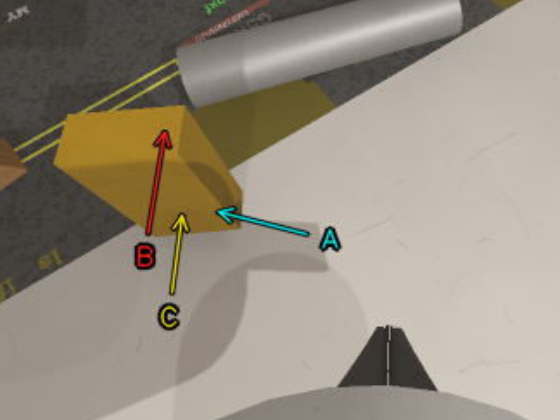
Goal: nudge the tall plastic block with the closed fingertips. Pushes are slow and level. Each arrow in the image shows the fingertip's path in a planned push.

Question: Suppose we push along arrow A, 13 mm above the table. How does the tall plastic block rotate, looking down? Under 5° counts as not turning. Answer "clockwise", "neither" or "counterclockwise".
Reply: neither
